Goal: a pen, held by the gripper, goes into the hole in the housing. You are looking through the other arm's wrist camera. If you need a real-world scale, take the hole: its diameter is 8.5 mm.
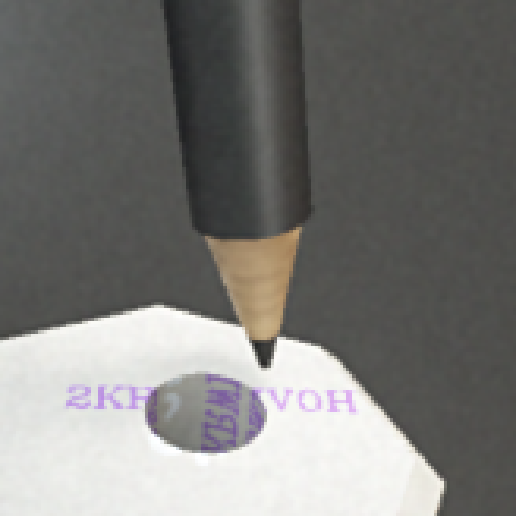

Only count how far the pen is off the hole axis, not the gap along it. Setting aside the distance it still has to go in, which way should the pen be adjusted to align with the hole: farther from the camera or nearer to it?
Nearer
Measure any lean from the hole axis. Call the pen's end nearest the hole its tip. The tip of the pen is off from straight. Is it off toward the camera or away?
toward
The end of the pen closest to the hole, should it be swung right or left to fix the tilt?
It should be swung left.
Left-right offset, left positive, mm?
-3.9 mm
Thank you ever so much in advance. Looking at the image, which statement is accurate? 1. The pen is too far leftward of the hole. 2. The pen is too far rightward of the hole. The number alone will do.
2
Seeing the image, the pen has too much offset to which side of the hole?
The right
